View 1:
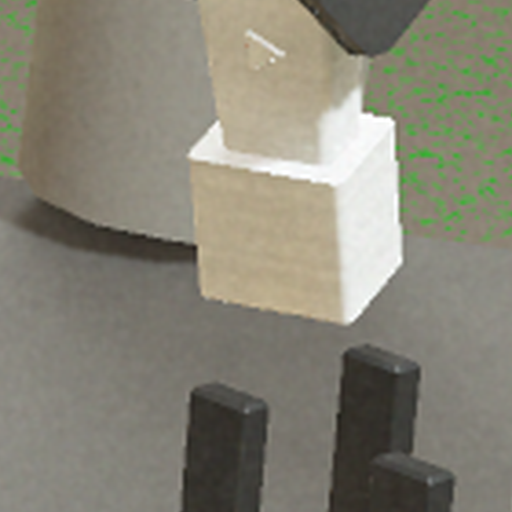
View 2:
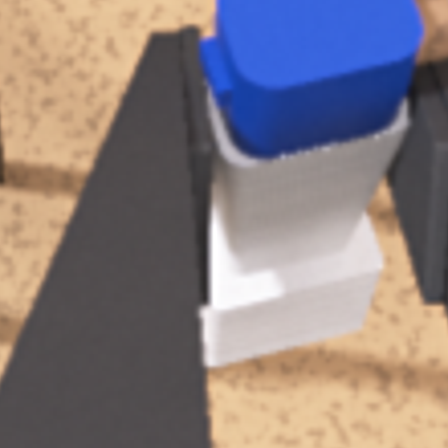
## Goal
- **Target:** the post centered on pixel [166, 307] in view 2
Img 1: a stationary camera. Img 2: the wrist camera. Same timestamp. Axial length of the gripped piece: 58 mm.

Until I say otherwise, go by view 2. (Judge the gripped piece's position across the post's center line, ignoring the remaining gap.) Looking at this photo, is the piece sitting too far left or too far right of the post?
It's sitting too far right.

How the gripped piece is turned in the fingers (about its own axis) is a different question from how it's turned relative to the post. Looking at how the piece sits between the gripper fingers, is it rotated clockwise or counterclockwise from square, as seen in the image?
Counterclockwise

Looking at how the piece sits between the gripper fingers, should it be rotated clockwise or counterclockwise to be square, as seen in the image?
Clockwise

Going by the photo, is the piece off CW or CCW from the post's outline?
It's off 19° CCW.

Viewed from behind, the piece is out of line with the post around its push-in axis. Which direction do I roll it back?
Clockwise

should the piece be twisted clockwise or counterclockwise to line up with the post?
clockwise

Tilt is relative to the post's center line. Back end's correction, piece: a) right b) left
a

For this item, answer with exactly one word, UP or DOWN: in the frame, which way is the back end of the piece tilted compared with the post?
UP

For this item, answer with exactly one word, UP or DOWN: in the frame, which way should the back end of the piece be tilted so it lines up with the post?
DOWN

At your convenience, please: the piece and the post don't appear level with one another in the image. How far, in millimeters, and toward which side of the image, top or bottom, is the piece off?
Toward the top, 1 mm

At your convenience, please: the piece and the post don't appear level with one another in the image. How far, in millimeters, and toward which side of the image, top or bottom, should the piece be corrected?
Toward the bottom, 1 mm

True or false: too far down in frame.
False
